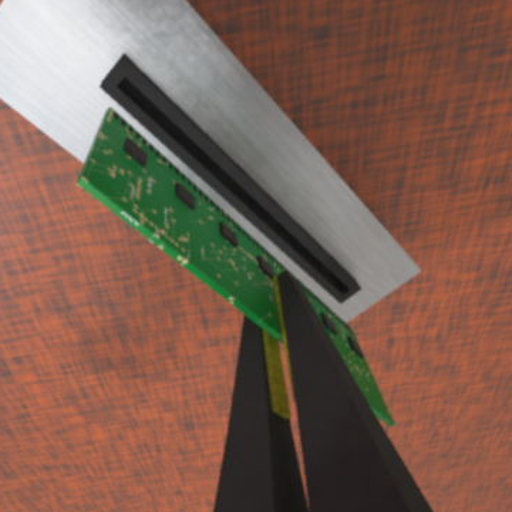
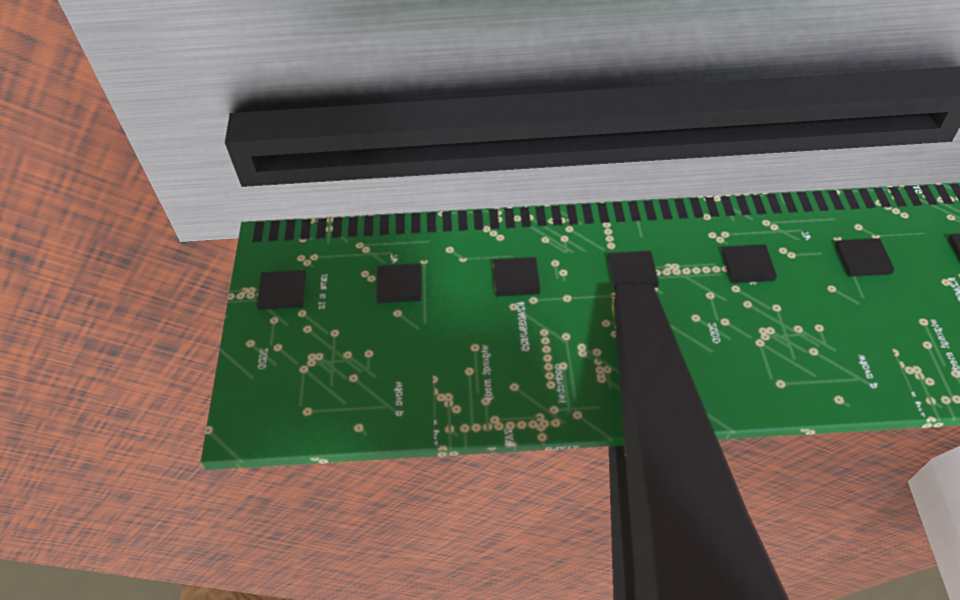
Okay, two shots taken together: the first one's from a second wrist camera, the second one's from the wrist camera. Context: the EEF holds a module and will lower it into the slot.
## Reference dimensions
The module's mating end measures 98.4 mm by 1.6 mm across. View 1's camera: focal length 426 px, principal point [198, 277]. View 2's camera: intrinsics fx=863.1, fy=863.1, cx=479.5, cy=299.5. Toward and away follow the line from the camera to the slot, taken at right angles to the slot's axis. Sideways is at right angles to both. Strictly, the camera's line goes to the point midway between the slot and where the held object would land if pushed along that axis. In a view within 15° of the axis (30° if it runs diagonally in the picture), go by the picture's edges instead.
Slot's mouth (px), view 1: [254, 206]
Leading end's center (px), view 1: [252, 240]
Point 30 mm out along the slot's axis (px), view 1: [278, 262]
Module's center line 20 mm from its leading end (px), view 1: [264, 288]
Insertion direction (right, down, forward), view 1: [-0.09, -0.59, 0.81]
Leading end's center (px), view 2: [621, 204]
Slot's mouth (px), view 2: [598, 142]
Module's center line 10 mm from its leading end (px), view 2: [634, 261]
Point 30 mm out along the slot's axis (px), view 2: [629, 312]
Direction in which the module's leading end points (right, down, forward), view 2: [-0.05, -0.77, 0.63]
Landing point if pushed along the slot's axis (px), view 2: [605, 121]
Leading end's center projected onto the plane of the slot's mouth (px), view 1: [242, 214]
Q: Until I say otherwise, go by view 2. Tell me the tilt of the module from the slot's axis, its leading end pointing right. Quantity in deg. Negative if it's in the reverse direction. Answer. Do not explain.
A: -1.1
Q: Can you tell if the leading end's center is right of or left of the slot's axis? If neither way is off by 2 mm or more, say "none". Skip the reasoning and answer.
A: none
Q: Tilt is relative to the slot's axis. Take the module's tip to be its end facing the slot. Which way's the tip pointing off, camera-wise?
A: Away from the camera.
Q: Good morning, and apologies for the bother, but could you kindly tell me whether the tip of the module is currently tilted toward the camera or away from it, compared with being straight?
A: Away
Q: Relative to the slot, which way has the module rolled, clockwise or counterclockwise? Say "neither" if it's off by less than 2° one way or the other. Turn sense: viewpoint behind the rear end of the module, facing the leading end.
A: neither
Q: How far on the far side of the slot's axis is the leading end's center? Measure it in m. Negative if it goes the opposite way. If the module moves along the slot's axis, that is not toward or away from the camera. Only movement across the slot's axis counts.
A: -0.0038
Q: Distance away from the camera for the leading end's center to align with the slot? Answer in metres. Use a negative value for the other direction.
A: 0.0038
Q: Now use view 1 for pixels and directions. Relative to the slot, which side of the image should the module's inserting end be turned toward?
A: Left
